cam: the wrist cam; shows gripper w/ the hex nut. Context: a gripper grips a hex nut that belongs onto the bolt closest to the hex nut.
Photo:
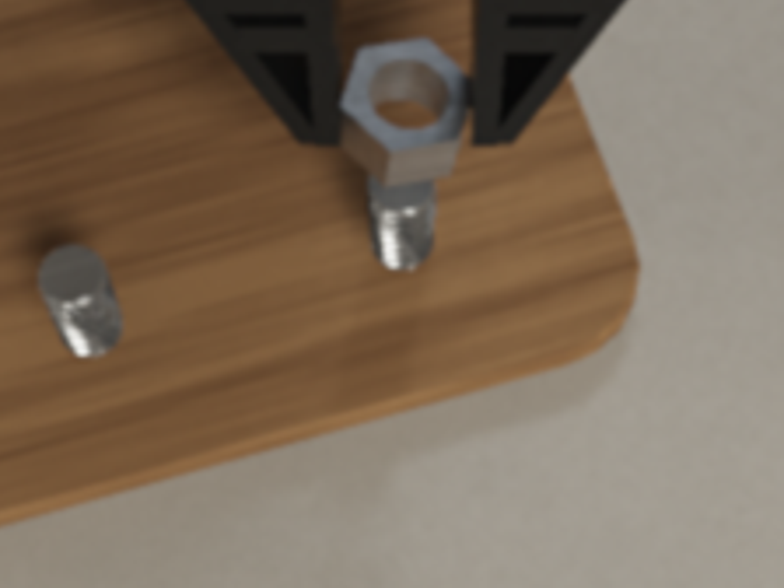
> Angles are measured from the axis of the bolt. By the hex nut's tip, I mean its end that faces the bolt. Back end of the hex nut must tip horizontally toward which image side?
Left
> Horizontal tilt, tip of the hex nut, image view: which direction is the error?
Left
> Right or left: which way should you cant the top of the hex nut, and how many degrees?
Left, 6 degrees
